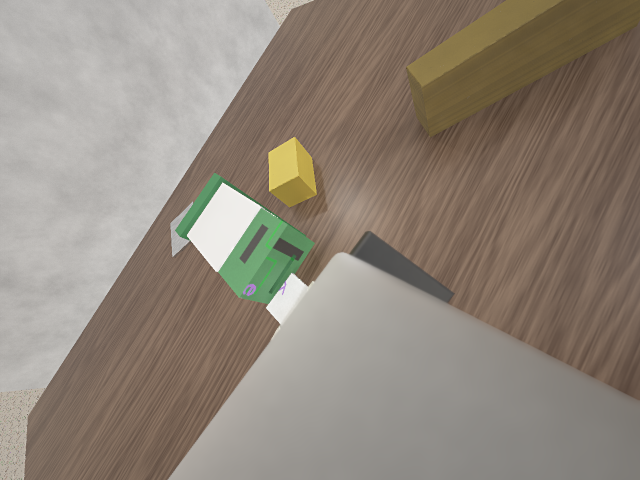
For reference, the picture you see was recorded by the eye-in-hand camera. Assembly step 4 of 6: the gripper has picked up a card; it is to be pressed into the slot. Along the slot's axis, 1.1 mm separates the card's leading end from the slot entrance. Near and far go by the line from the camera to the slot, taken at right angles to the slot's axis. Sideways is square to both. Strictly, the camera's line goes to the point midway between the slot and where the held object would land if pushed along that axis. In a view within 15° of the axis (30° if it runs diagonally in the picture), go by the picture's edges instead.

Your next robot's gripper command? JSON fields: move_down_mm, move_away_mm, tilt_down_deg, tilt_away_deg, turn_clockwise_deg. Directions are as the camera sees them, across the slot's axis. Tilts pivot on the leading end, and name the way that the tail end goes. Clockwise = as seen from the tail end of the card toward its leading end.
{"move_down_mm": -7.4, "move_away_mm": -6.4, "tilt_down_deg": -2, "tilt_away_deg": -9, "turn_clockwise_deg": 0}
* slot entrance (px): [282, 274]
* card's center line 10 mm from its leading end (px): [291, 302]
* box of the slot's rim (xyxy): [268, 254, 296, 293]
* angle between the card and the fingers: 61 degrees
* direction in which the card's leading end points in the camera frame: [-0.70, -0.52, 0.48]
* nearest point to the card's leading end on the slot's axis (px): [283, 275]
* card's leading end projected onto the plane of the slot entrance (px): [278, 289]
